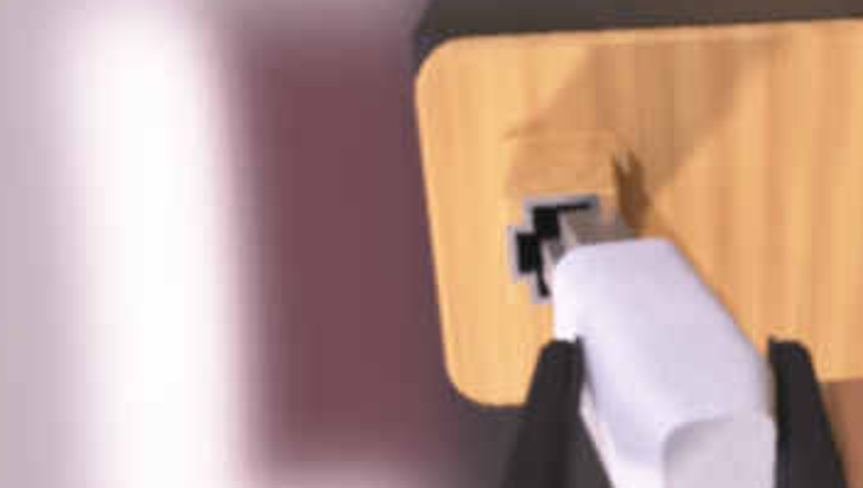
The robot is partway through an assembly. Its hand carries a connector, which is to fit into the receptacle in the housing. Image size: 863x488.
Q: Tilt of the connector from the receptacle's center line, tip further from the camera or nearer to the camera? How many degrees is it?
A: 1° nearer
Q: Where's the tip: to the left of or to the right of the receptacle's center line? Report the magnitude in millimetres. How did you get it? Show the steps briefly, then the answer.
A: Tip at [588, 254], receptacle at [564, 250]
Gap along the axis ≈ 1.7 mm
Pushed straight in, it lands at [587, 248]
Its miss has a component of 23.8 px to the right
Scale that way ≈ 8.21 px/mm
Offset = 23.8 / 8.21 = 2.9 mm
So: 2.9 mm right
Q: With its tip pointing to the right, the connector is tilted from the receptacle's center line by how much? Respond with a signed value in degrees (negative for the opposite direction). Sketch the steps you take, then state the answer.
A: Tip at [588, 254]
30 mm back along its center line: [656, 368]
If it were straight, that would be at [595, 372]
The difference has a component of 62.2 px to the right
At about 10.2 px/mm, that's 62.2 / 10.2 = 6.1 mm
Its tail end leans asin(6.1 / 30) = 12° that way, so its tip points to the left
So: -12
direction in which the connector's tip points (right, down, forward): [-0.30, -0.36, 0.88]
